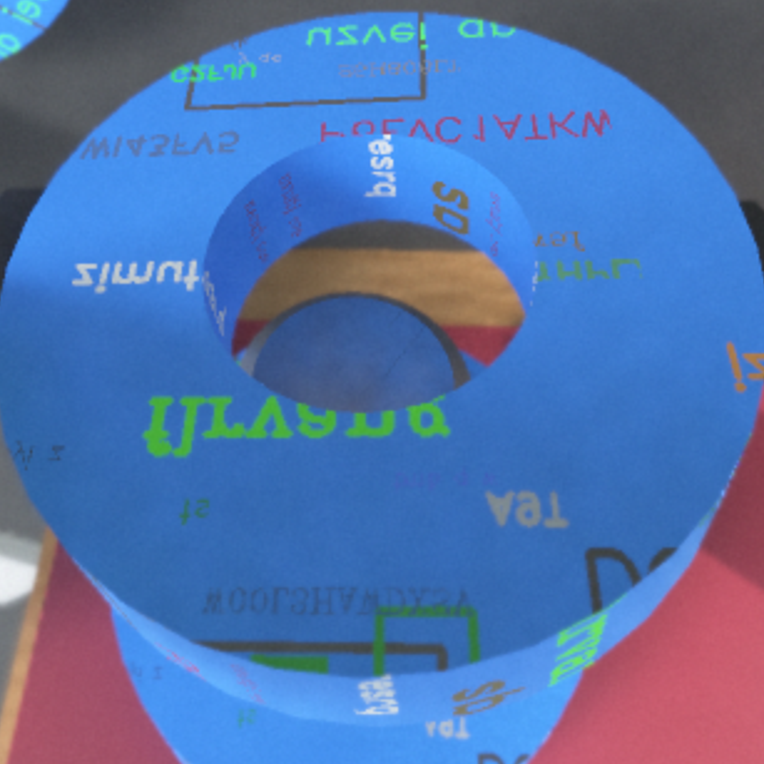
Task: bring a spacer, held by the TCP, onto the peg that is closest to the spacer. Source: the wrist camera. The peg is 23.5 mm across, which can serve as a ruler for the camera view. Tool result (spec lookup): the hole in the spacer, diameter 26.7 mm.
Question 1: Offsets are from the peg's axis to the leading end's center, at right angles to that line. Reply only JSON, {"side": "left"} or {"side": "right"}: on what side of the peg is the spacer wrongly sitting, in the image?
{"side": "right"}

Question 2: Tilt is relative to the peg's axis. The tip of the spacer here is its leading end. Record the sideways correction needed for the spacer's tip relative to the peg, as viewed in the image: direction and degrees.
Left, 5°

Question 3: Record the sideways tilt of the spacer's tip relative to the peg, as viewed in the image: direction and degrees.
Right, 5°
